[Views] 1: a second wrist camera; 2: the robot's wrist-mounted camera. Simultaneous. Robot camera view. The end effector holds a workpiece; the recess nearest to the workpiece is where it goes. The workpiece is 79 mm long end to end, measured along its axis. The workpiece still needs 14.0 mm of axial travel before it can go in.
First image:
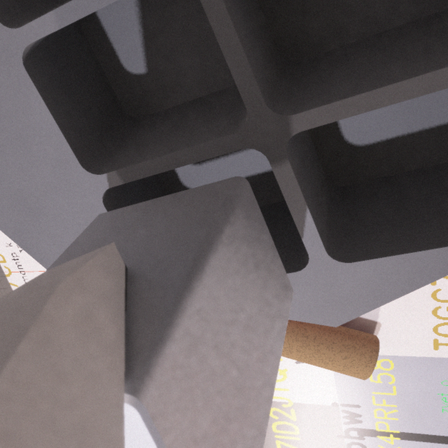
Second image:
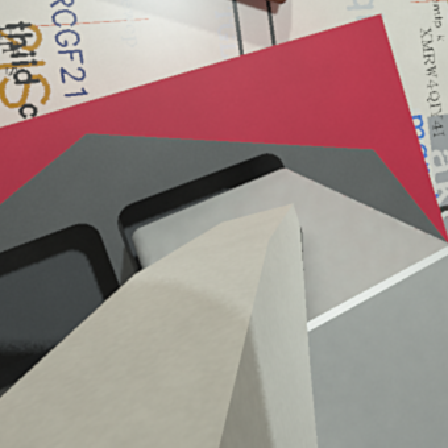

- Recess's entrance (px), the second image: (222, 242)
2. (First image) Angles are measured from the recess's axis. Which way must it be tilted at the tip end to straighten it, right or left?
left
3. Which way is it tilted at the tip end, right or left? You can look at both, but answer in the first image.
right
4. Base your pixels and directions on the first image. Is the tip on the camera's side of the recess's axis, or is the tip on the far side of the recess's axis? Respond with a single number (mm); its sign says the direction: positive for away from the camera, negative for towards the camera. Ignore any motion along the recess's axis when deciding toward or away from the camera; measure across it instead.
-0.9
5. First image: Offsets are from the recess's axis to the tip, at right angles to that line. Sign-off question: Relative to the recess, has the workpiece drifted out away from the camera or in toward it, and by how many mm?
In toward the camera, 0.9 mm
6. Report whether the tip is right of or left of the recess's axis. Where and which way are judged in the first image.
Left
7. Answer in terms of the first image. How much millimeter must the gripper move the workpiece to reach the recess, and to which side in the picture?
0.9 mm to the right
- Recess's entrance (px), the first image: (201, 229)
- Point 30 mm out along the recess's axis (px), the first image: (180, 293)
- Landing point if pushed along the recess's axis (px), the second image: (223, 245)
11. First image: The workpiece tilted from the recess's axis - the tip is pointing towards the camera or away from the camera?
Away
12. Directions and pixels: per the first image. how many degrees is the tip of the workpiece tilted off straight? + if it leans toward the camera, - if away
-5°
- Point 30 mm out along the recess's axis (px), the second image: (244, 263)
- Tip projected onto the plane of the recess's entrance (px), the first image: (199, 226)
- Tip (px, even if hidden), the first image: (190, 253)
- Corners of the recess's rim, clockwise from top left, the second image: (111, 210), (278, 148), (318, 270), (161, 345)
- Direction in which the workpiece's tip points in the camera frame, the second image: [-0.40, -0.11, 0.91]
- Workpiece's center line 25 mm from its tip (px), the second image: (260, 286)
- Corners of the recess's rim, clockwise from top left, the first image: (95, 192), (261, 143), (314, 269), (155, 295)
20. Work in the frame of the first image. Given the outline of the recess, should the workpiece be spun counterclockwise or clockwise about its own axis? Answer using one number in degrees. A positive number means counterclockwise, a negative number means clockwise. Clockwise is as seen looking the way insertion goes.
-1
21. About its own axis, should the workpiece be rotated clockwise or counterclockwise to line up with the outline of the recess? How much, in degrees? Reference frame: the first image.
1 degree clockwise
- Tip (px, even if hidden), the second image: (233, 255)
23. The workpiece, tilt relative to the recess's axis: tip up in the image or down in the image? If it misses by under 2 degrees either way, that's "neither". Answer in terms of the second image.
Up
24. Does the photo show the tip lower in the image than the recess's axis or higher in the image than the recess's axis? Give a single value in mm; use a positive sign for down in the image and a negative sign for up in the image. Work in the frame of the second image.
1.2
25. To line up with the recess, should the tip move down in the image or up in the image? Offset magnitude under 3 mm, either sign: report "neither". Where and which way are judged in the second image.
neither
